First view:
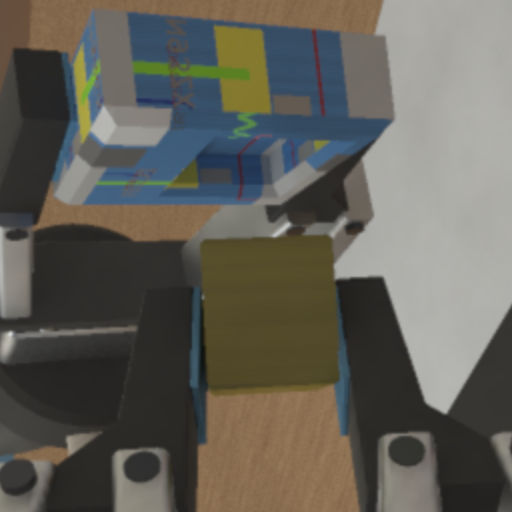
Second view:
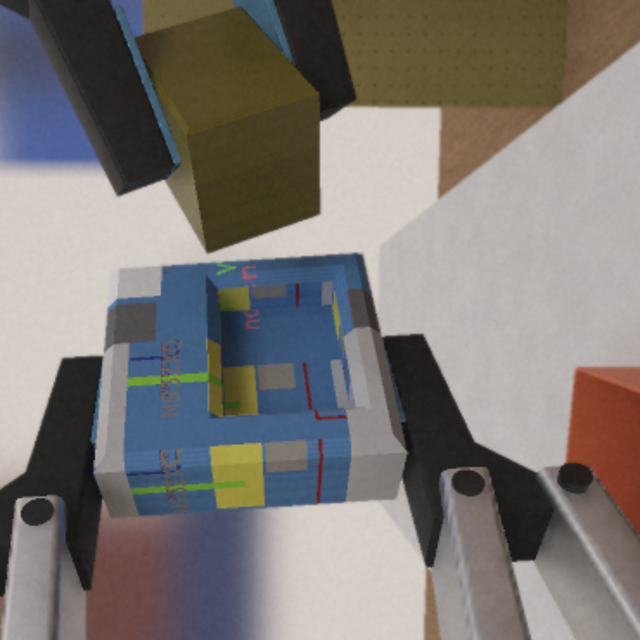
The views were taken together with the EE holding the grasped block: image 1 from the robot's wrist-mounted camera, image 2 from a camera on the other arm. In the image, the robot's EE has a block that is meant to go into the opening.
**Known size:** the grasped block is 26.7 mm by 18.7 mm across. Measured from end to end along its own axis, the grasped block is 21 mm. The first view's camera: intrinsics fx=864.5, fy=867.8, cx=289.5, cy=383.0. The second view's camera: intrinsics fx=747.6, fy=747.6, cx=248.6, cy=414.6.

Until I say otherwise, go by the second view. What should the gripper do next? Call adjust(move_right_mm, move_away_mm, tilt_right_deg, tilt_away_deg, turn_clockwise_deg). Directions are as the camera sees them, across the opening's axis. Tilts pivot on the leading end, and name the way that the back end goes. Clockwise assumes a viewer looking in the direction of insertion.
adjust(7.2, -15.8, 3, 1, 19)

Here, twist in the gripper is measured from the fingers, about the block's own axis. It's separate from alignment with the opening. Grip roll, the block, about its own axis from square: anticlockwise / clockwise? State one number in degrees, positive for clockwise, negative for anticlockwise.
3.5

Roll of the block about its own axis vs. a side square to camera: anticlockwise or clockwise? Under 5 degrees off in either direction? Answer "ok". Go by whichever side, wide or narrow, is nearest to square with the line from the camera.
Anticlockwise
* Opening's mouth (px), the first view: [251, 171]
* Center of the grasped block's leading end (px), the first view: [261, 254]
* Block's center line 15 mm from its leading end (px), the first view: [267, 350]
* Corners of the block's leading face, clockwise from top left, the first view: [204, 239], [327, 234], [308, 266], [207, 271]
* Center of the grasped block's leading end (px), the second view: [232, 188]
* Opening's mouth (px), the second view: [281, 335]
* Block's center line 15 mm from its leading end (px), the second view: [221, 103]
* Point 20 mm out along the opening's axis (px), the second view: [281, 242]
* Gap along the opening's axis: 18.3 mm
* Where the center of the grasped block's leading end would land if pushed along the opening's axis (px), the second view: [238, 273]
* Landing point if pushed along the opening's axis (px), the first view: [249, 139]

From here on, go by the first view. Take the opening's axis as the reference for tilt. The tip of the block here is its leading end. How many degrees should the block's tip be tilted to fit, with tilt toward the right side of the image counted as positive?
-3.0°

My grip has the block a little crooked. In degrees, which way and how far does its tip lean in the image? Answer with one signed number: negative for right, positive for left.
-3.0°
